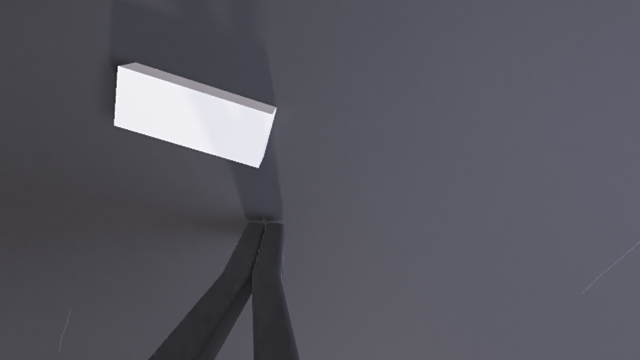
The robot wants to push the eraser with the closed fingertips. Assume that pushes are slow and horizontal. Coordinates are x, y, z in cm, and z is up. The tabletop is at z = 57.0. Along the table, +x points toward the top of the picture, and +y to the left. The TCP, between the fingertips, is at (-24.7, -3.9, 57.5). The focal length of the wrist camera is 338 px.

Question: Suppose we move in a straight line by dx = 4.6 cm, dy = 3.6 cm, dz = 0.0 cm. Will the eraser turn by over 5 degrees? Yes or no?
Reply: Yes

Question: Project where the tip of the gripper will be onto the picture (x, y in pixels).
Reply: (157, 126)
